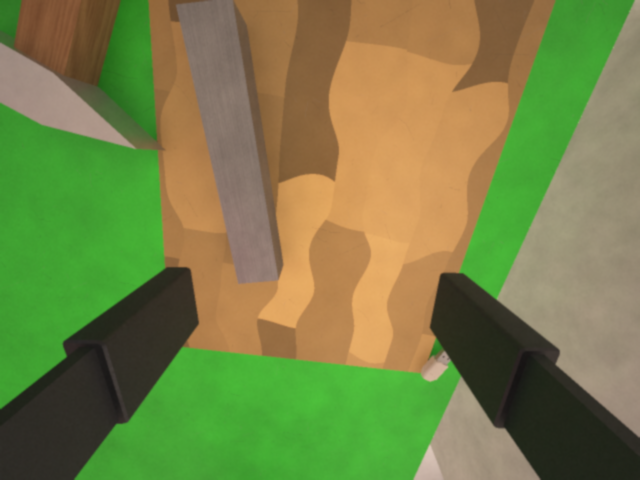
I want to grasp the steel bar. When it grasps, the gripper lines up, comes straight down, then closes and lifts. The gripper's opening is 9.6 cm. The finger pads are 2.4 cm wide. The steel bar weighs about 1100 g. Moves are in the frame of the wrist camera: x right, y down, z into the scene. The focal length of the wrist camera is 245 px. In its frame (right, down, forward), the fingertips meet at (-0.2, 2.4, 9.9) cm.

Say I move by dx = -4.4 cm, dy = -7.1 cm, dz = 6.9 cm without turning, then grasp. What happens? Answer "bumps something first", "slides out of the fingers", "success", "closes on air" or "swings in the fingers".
success

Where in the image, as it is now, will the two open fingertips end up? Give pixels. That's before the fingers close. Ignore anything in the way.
(182, 168) and (323, 172)

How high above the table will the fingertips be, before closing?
1.6 cm

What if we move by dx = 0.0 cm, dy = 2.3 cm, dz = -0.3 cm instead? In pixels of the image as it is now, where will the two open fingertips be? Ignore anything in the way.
(191, 359) and (438, 363)

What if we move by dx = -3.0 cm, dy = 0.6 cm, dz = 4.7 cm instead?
(184, 288) and (346, 291)

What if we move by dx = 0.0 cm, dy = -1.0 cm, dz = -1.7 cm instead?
(170, 279) and (457, 284)
